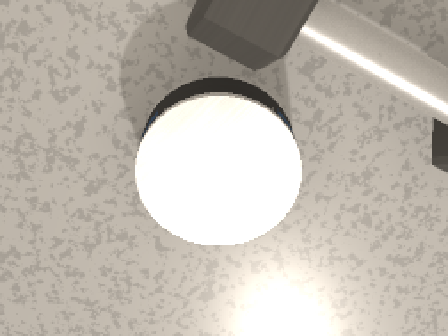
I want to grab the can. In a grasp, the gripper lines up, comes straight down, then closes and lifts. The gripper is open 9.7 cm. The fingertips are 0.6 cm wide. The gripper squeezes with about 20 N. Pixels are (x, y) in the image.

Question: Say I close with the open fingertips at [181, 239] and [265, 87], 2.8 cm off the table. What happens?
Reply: It's held firmly, and lifts cleanly.
